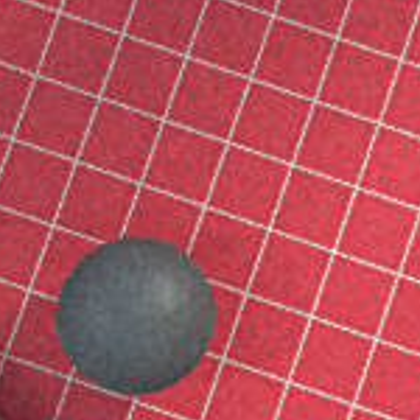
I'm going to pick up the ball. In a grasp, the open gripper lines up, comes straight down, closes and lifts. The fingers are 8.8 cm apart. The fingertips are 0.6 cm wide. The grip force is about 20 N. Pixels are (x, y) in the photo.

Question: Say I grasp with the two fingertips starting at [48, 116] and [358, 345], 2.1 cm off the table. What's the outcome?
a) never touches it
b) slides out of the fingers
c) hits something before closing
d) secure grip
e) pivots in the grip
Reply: a
